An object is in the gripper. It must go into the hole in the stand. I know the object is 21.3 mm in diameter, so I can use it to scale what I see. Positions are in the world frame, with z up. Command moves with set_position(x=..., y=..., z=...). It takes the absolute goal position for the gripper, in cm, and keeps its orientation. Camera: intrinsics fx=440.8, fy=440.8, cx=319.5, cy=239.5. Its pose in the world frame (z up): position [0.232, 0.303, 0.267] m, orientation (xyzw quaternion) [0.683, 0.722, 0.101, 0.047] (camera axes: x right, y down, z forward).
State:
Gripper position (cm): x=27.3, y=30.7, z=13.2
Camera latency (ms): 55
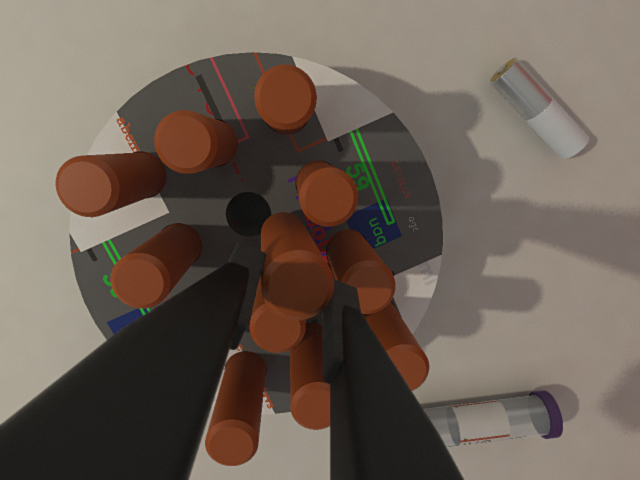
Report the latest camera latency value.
55 ms
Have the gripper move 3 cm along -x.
set_position(x=24.3, y=30.7, z=13.2)
